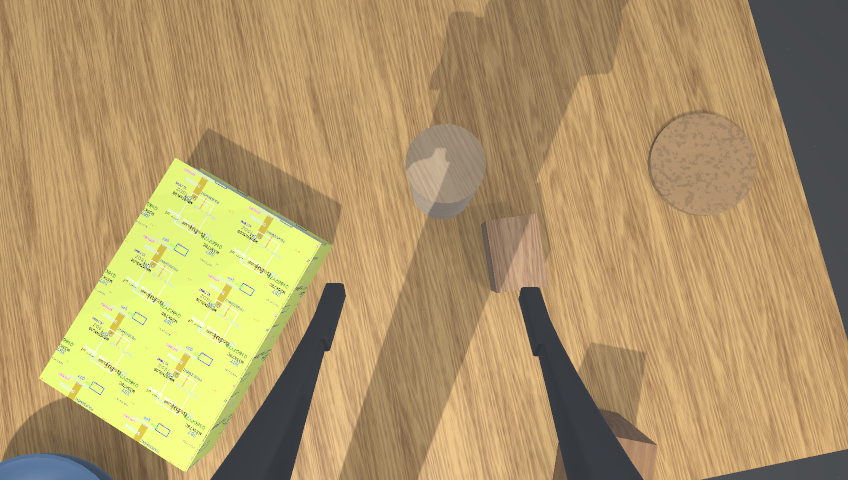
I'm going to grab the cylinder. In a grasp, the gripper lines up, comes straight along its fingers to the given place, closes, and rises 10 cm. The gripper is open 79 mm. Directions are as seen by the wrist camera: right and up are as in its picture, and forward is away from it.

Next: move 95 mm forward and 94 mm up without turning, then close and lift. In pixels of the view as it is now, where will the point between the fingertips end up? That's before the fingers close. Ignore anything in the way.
(429, 143)

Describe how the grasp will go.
It's held firmly, and lifts cleanly.
